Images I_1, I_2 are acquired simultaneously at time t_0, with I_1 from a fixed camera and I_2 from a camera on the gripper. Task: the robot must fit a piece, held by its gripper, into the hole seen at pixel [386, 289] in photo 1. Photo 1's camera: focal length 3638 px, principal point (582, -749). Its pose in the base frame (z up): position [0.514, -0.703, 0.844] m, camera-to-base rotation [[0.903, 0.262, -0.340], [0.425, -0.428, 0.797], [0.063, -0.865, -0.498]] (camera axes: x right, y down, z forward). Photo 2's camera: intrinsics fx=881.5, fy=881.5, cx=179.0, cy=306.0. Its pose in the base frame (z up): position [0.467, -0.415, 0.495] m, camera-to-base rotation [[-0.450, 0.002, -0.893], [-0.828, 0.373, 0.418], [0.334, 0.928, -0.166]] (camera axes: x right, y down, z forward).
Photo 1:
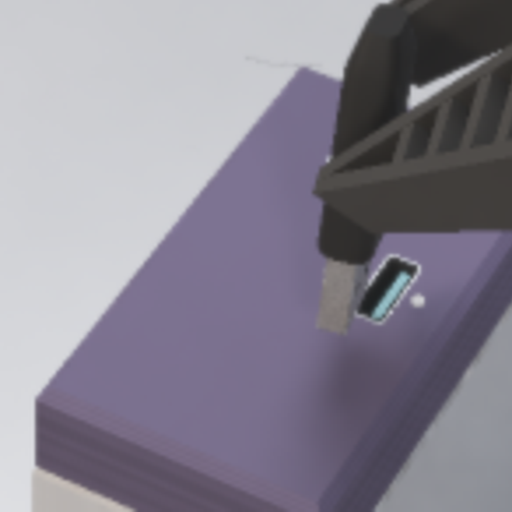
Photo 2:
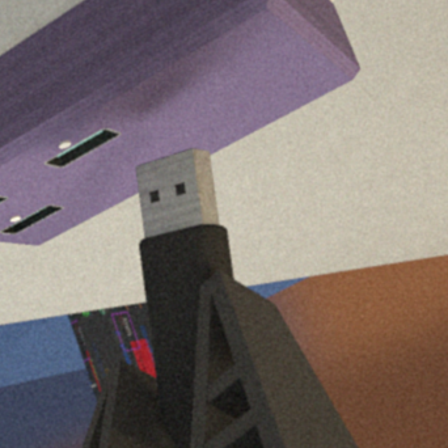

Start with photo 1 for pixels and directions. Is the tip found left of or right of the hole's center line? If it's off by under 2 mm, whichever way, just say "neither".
left
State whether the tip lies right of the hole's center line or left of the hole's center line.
left
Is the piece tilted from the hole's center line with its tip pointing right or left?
left
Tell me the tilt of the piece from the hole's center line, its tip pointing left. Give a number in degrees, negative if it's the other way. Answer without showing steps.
5.6
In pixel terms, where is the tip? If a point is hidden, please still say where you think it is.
(341, 309)
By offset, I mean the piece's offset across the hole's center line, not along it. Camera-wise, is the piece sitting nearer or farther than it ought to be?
nearer
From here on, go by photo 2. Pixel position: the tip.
(171, 158)
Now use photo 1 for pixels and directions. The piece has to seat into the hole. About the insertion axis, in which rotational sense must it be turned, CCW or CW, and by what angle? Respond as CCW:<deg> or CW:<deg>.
CW:12.3
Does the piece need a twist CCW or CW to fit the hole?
It needs a 12.3° twist CW.
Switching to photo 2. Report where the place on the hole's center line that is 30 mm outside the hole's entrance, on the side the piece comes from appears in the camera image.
(141, 316)
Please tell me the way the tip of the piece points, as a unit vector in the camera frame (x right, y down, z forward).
[-0.13, -0.99, 0.06]
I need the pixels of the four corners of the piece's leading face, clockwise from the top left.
(134, 166), (192, 147), (210, 150), (152, 168)
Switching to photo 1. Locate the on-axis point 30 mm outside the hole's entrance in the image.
(393, 137)
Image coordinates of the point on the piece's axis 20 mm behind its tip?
(360, 188)
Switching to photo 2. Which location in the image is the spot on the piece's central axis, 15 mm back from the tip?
(184, 252)
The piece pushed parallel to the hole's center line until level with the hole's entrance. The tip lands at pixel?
(153, 108)
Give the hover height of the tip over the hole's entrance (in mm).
9
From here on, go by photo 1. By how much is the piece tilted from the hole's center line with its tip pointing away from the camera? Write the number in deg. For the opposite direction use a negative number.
-12.5
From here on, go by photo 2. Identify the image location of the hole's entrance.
(82, 148)
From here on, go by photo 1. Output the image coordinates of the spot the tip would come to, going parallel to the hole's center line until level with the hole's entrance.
(339, 354)
